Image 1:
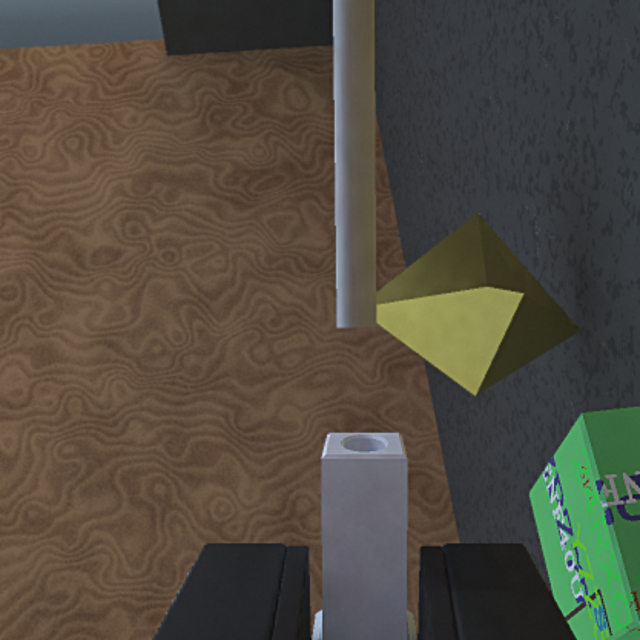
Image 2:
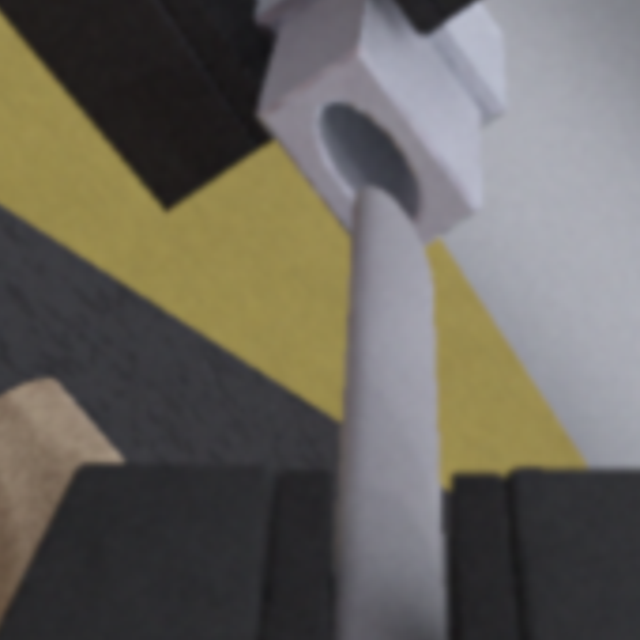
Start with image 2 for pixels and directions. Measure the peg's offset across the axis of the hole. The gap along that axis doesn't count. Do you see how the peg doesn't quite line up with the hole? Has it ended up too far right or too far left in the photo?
It's ended up too far right.

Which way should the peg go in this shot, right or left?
It should go left.

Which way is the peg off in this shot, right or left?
It's off to the right.

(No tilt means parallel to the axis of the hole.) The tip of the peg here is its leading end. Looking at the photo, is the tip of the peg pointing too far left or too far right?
It's pointing too far left.

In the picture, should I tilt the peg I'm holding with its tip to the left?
No

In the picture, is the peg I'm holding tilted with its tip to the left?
Yes

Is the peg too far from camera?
Yes

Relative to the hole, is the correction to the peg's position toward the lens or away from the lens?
Toward the lens

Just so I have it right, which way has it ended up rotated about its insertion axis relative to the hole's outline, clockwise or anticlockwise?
Clockwise

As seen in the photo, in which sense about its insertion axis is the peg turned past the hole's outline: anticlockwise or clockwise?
clockwise
